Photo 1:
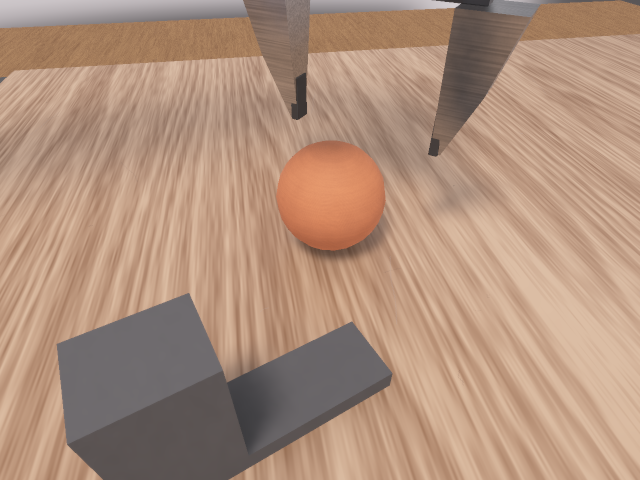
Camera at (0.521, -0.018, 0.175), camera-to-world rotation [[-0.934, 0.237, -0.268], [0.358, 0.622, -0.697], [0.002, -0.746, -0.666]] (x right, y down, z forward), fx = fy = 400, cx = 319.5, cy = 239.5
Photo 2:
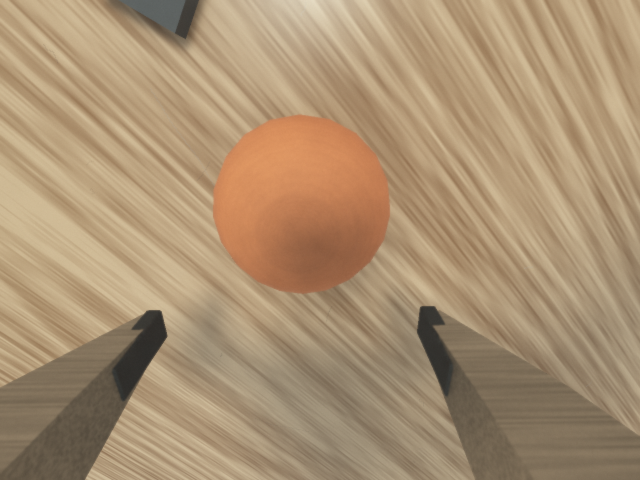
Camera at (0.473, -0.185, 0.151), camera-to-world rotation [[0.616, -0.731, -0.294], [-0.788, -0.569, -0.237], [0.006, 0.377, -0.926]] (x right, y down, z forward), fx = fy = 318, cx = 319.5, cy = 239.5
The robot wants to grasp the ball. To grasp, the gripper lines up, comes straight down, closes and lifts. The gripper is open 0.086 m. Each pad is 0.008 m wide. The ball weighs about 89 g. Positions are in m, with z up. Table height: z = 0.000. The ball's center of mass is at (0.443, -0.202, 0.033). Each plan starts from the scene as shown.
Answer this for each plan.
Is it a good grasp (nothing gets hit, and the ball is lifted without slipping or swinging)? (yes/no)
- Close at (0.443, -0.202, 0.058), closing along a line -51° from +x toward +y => no
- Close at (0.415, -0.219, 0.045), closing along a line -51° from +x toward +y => no
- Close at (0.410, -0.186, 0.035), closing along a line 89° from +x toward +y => no
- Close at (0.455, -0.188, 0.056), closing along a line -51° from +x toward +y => no
